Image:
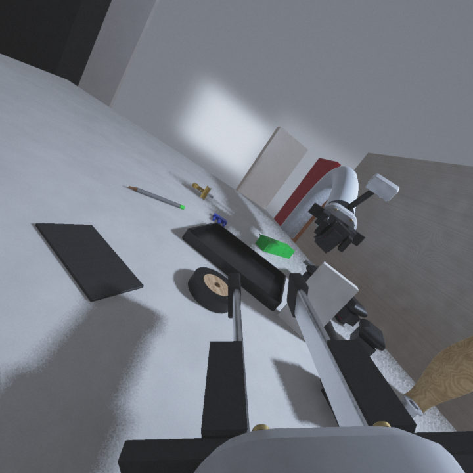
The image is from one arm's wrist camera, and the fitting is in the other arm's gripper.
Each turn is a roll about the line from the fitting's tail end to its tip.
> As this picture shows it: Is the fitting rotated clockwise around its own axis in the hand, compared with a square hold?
yes
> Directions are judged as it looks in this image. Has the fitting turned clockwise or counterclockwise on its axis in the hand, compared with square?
clockwise
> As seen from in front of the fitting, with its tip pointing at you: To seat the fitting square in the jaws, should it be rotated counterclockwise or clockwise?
counterclockwise
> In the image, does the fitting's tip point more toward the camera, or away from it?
toward
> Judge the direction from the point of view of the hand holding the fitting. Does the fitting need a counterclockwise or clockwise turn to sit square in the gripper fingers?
clockwise
